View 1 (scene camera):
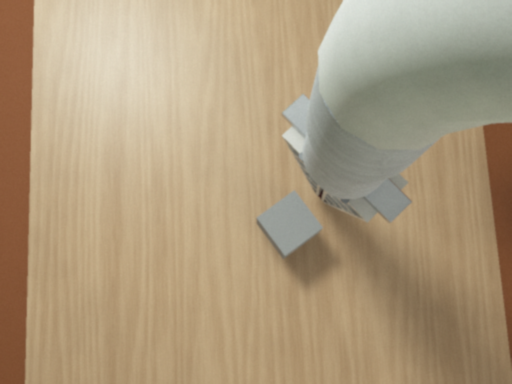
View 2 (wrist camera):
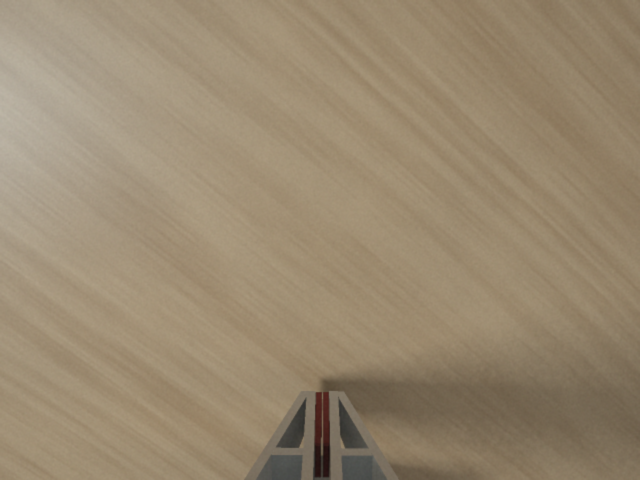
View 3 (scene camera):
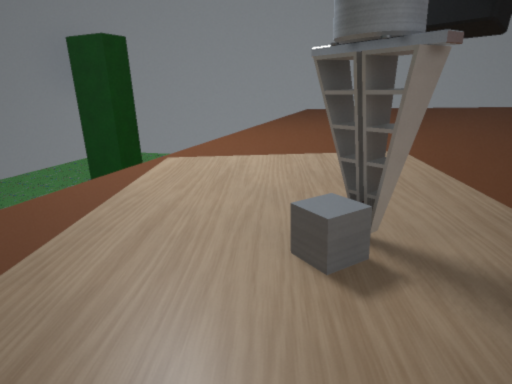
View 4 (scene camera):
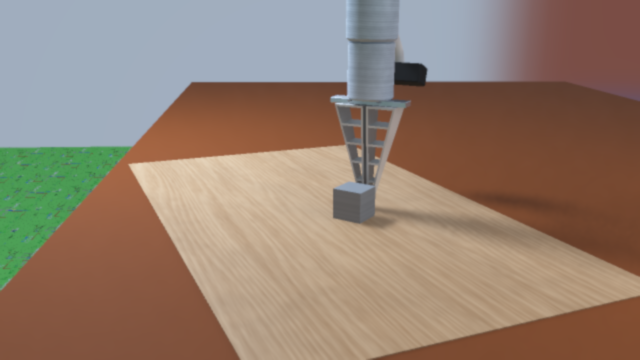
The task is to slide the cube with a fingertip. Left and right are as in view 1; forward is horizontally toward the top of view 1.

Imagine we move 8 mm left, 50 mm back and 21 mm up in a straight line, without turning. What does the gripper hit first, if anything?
The cube
